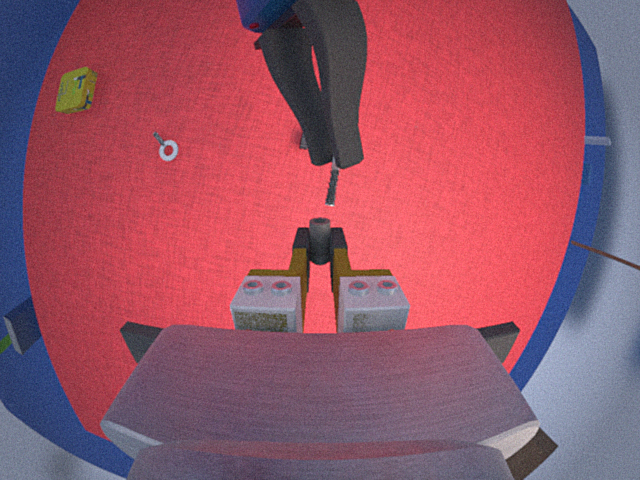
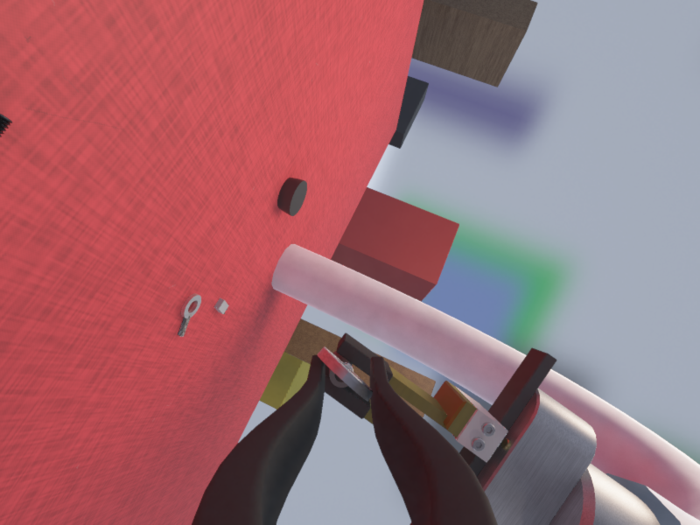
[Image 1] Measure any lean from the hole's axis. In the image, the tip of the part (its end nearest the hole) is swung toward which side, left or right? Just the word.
left
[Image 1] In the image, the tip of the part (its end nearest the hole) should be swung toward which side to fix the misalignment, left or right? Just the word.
right
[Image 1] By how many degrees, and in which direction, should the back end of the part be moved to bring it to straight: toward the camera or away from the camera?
11.2°, toward the camera
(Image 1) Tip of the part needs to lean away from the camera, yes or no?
Yes
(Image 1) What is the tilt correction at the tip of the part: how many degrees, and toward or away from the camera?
11.2° away from the camera
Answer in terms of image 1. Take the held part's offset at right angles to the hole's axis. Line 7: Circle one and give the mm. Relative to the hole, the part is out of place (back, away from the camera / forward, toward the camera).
Back, away from the camera, 2 mm
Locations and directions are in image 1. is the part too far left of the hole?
no
